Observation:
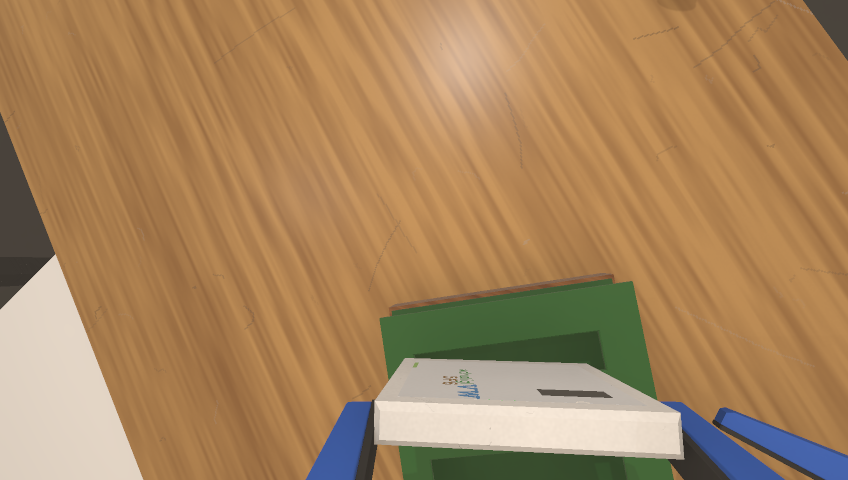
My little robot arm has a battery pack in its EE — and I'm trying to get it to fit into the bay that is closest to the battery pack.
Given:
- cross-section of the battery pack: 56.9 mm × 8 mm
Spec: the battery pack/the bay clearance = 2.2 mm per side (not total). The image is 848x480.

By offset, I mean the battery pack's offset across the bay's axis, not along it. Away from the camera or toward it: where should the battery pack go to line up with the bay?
Toward it
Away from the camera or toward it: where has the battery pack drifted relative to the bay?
Away from it
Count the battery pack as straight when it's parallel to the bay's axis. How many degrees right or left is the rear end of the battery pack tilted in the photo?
5° right.
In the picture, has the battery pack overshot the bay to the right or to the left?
It has overshot to the left.
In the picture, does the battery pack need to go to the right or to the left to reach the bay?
It needs to go to the right.
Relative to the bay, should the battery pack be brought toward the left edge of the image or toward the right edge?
It should be brought toward the right edge.
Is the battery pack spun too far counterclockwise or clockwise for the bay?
Clockwise
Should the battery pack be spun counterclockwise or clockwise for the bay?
Counterclockwise
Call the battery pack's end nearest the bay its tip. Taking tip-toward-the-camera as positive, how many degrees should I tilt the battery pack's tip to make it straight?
4 degrees
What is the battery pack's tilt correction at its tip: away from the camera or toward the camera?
The tip needs 4° toward the camera.
